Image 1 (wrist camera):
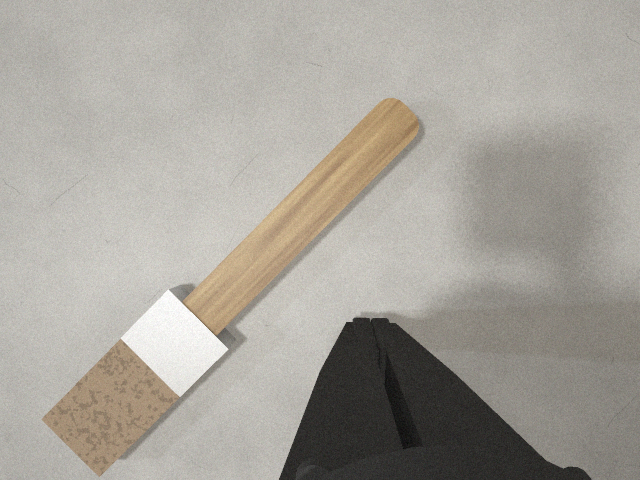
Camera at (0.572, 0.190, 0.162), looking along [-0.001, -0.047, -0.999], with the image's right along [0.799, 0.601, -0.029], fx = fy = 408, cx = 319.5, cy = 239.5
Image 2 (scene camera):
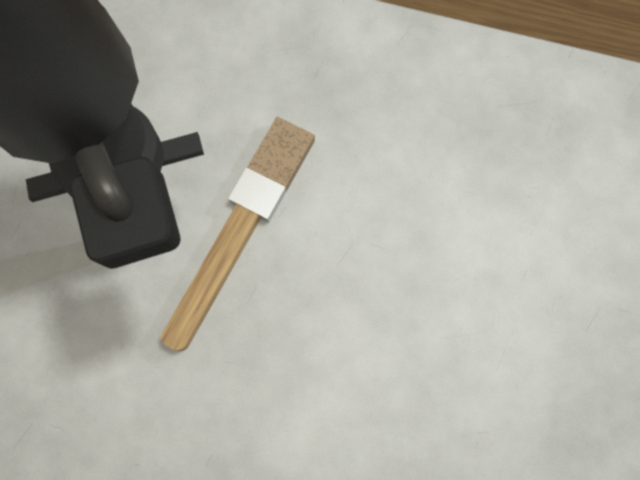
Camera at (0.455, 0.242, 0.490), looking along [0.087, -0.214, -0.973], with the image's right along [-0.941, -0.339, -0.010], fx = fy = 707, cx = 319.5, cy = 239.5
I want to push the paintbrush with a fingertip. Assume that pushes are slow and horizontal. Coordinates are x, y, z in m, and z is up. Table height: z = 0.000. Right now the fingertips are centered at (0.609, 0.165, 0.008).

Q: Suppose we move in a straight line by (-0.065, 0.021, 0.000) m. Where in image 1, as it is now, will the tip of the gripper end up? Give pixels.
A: (267, 189)

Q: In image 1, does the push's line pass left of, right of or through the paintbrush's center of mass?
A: Right of it

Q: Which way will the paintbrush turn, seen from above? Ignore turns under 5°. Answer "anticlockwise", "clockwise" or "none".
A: anticlockwise

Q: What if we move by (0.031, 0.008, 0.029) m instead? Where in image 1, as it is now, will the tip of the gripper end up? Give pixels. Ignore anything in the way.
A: (475, 403)

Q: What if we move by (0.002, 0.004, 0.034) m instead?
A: (395, 360)
